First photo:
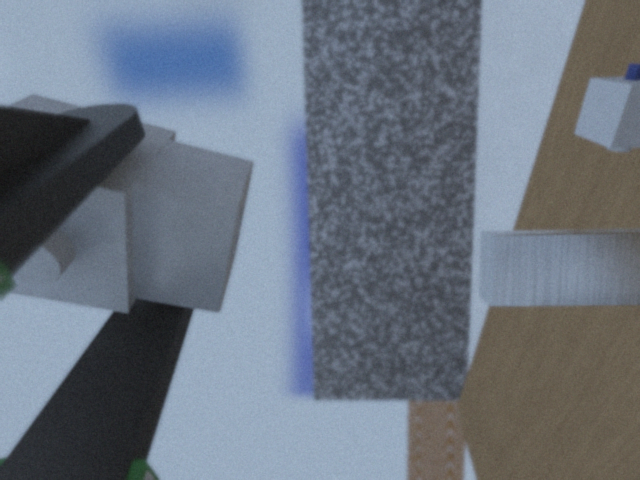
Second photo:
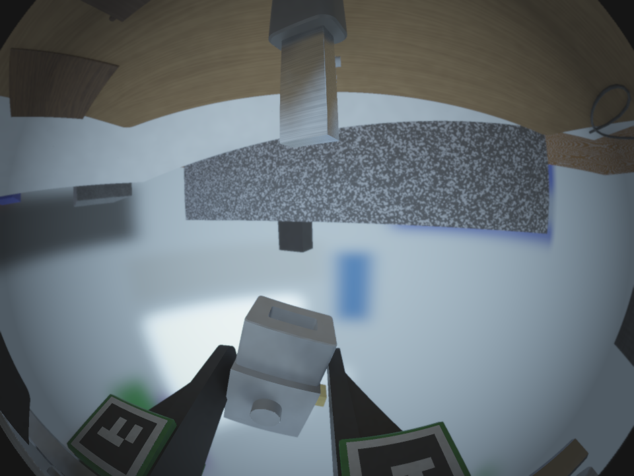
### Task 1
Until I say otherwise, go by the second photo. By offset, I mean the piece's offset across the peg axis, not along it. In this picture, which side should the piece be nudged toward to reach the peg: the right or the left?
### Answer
It should be nudged toward the right.
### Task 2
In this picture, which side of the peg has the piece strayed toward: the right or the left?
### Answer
It has strayed toward the left.
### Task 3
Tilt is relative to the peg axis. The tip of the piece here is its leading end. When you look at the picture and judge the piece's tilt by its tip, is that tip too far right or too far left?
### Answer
The tip is too far right.
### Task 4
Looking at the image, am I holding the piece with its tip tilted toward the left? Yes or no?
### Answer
No
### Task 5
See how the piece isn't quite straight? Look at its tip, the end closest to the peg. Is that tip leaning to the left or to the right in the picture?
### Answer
Right
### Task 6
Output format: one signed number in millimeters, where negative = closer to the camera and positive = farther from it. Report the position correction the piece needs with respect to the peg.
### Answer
-3.2
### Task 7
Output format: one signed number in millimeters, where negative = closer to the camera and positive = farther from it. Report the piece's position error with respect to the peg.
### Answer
3.2
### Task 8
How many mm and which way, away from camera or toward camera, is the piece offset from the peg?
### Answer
3.2 mm away from the camera.
